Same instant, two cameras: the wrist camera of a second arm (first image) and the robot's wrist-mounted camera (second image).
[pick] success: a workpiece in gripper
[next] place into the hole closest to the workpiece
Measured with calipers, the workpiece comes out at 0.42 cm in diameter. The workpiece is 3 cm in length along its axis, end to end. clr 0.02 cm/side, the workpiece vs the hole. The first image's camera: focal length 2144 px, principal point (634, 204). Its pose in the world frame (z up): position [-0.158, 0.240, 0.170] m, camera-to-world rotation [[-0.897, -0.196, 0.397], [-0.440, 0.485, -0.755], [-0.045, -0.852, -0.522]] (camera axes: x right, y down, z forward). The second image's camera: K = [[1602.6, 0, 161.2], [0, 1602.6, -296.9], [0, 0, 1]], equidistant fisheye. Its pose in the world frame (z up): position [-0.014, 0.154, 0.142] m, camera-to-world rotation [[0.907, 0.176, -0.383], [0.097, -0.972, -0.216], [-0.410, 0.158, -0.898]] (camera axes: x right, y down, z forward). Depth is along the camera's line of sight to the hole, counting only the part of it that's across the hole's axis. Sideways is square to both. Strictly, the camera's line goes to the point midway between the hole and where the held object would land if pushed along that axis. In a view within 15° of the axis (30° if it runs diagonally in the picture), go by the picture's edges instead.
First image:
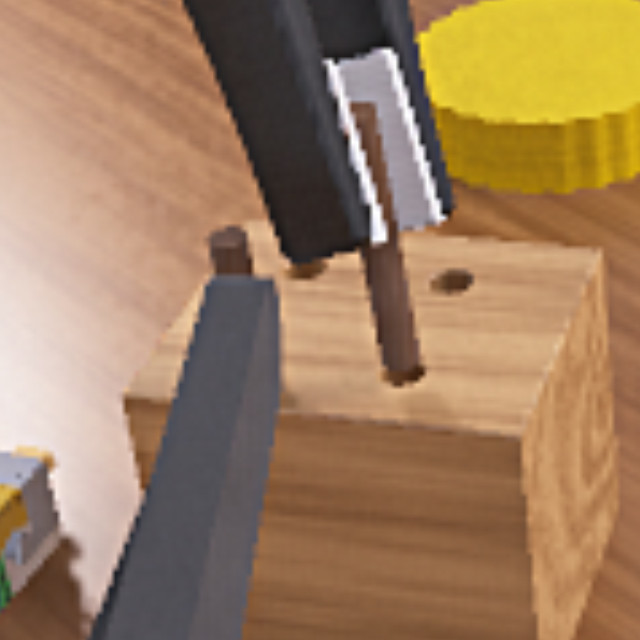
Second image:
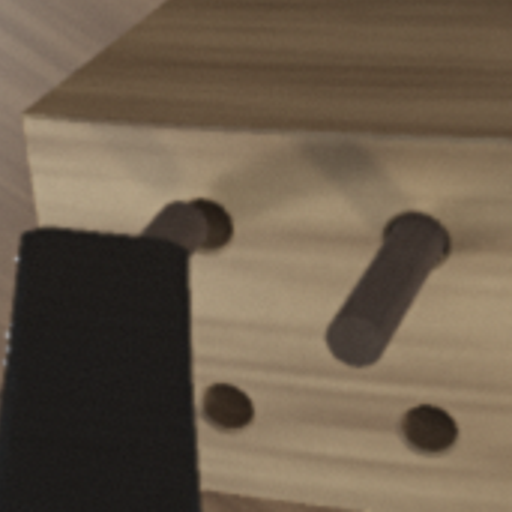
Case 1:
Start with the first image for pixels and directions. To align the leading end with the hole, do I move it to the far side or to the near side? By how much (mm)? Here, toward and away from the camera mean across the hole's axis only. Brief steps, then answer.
The first image: leading end at (401, 359), hole at (401, 371)
The second image: leading end at (182, 224), hole at (204, 226)
Let g be the gap along the axis, d the offset away from the first image's camera, and s the offset to the right in the first image
s ≈ 0.1 mm
In the first image it looks 1.2 mm out along the axis: 0.82 g + 0.58 d = 1.2
In the second image it looks -1.3 mm across the axis (right is positive): 0.9 d - 0.43 s = -1.3
Solving: g = 2.5 mm, d = -1.4 mm
=> 1.4 mm to the far side
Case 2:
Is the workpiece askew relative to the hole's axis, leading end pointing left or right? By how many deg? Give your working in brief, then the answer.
Leading end at (401, 359)
20 mm back along its center line: (370, 195)
If it were straight, that would be at (381, 195)
The difference has a component of 10.5 px left
At about 10.16 px/mm, that's 10.5 / 10.16 = 1.0 mm
Its back end leans asin(1.0 / 20) = 3° that way, so its leading end points right
=> 3° right
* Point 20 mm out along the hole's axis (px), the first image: (381, 209)
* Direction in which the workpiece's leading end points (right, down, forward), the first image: [0.10, 0.85, 0.52]
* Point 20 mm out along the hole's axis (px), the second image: (90, 351)
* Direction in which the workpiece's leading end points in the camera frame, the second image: [0.36, -0.15, 0.92]
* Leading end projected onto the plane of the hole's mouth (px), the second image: (195, 211)
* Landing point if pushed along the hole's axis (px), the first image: (403, 378)
